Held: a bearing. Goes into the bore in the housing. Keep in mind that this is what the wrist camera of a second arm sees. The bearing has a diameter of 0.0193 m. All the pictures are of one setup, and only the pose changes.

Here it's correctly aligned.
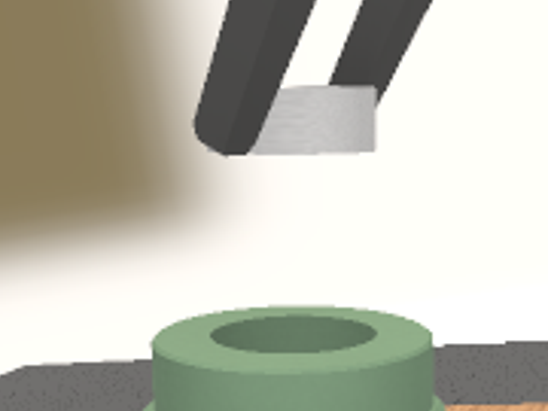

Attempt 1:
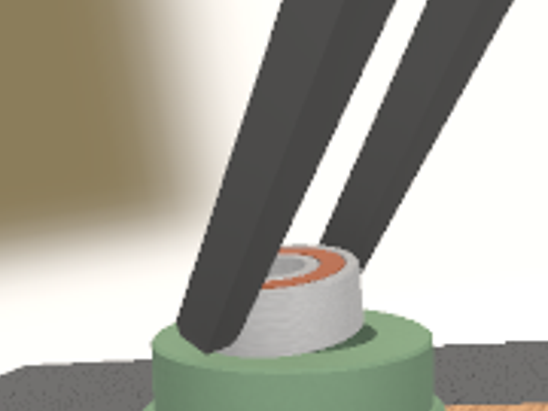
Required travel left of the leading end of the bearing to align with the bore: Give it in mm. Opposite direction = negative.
-1.6
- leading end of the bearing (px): (280, 326)

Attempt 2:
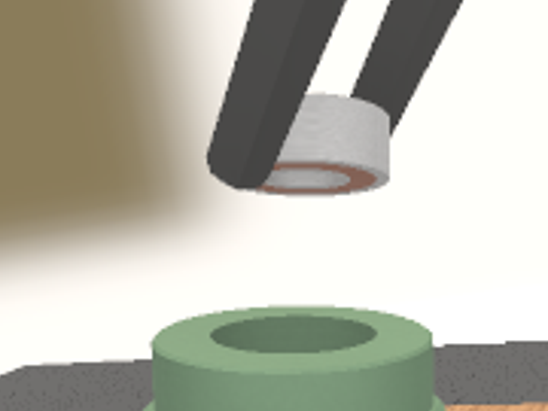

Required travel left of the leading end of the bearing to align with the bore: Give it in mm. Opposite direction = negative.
+1.3
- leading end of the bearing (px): (303, 179)

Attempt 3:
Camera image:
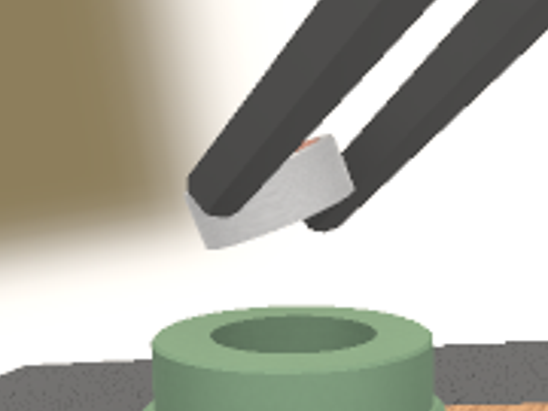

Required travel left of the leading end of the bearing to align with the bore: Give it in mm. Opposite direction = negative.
-1.5
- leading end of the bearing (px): (280, 218)

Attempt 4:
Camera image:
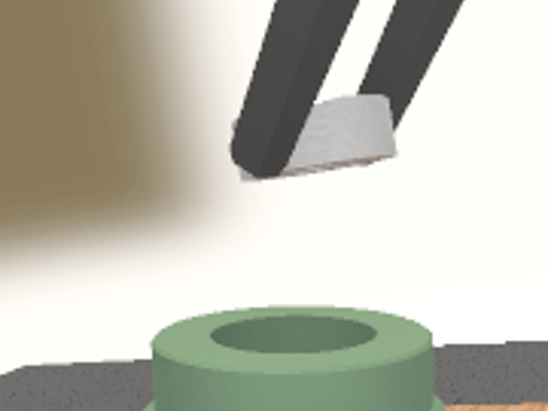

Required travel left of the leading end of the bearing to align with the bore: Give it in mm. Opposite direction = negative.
+3.2
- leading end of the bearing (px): (319, 168)

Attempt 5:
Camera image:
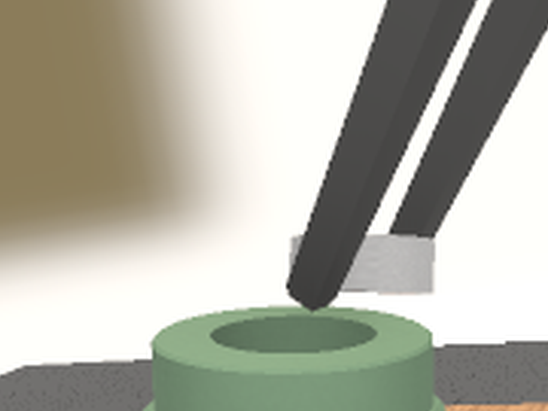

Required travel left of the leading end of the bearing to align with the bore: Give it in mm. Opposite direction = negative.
+8.4
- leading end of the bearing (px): (361, 292)

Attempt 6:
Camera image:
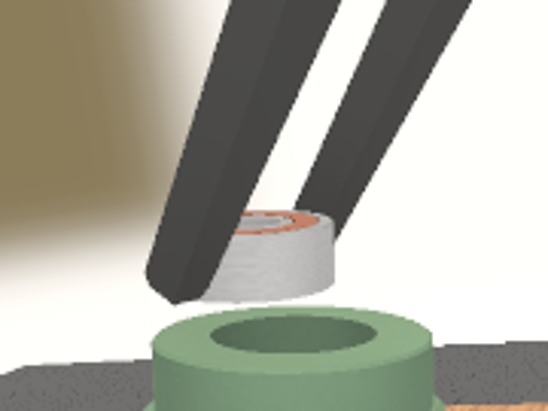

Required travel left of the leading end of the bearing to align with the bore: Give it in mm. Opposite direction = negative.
-4.9
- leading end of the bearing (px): (251, 283)

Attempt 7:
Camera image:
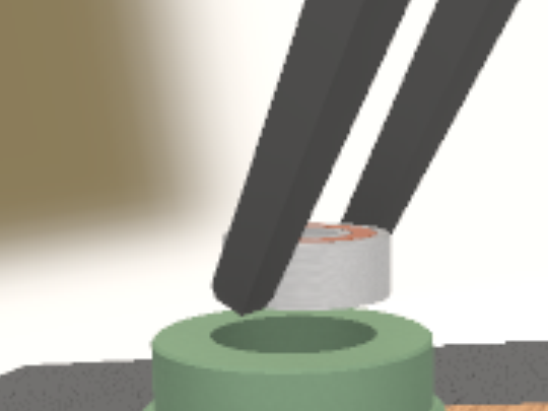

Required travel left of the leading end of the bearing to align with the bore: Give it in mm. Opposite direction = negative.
+1.6
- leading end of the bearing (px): (307, 293)
